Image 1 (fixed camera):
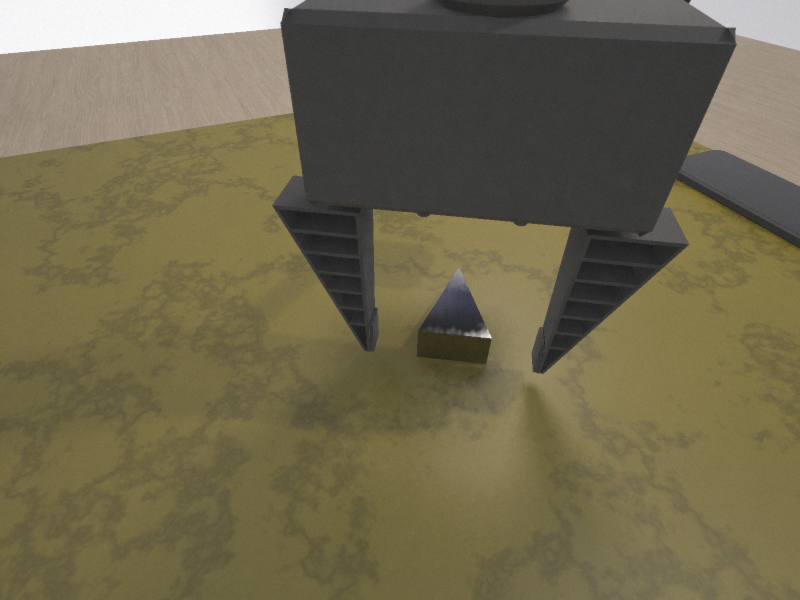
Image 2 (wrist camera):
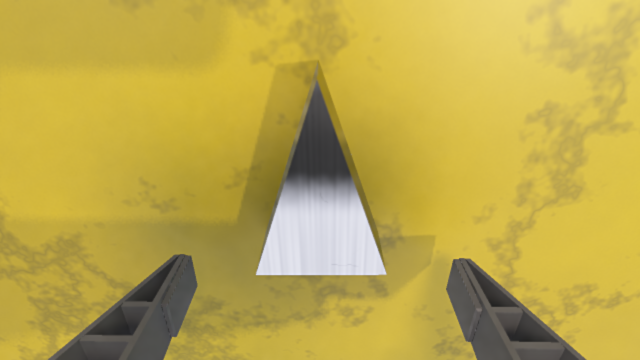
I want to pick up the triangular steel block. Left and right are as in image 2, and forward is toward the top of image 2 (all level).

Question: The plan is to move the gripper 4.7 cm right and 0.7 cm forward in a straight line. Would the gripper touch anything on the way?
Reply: Yes.
